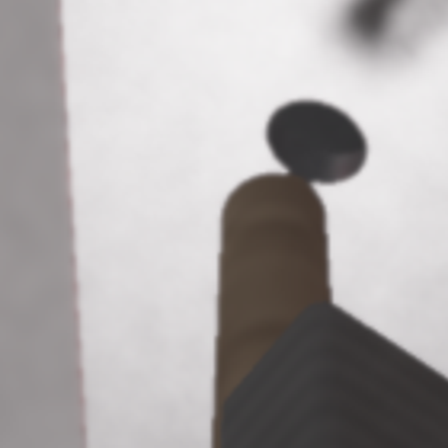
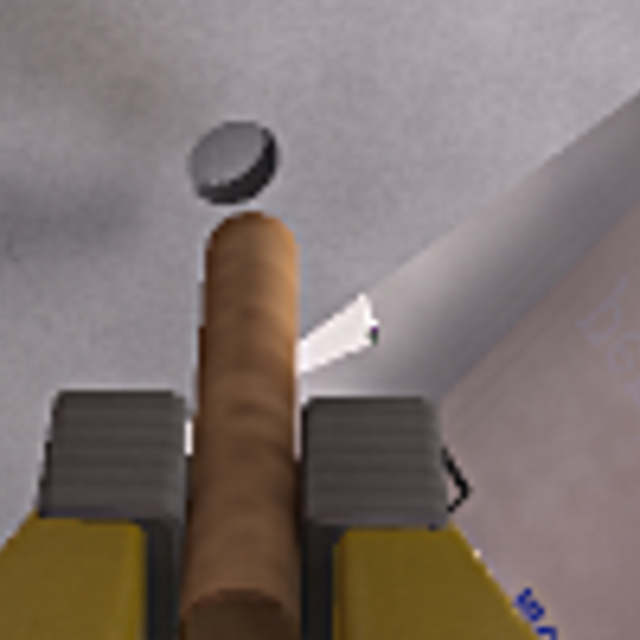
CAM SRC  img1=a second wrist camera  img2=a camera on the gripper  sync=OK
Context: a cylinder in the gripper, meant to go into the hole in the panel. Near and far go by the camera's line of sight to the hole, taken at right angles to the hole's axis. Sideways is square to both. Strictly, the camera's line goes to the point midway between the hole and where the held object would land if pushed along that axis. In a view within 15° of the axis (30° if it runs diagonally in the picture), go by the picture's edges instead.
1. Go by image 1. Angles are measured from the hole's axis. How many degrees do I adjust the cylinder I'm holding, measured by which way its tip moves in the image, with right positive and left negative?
11.4°
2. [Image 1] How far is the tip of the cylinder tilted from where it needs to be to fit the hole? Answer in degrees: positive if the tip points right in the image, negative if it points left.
-11.4°
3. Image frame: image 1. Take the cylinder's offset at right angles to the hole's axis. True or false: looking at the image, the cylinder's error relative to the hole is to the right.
False
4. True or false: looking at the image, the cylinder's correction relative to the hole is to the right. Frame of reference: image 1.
True
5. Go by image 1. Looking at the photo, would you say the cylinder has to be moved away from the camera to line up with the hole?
Yes
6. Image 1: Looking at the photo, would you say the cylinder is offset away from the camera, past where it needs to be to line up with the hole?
No
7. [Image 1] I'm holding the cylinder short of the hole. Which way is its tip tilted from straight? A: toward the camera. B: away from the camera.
B
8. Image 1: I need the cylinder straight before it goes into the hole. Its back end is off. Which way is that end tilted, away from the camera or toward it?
Toward the camera.
